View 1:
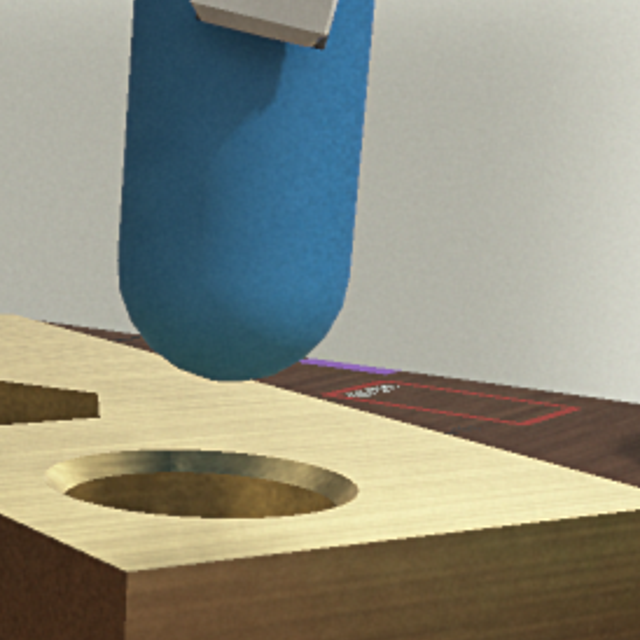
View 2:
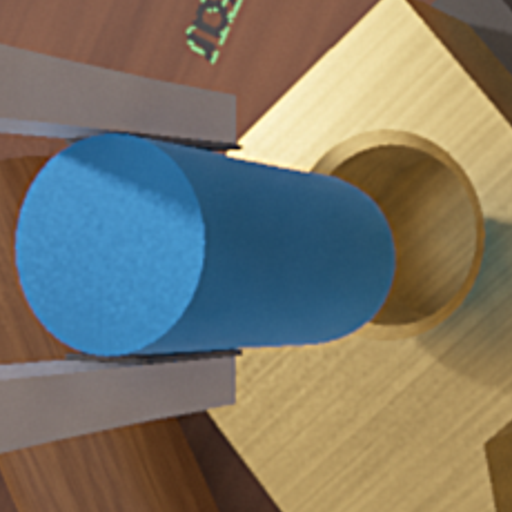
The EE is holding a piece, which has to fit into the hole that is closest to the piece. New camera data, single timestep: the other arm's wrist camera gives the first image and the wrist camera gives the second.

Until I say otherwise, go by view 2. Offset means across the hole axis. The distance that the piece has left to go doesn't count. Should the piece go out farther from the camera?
No

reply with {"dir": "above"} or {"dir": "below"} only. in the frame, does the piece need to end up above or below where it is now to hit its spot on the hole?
{"dir": "above"}

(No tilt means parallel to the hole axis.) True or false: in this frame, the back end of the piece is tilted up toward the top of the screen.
True

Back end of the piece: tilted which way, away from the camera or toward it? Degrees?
Away from the camera, 2°

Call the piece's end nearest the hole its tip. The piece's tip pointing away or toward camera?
toward

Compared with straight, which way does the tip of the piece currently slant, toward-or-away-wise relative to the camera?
Toward the camera
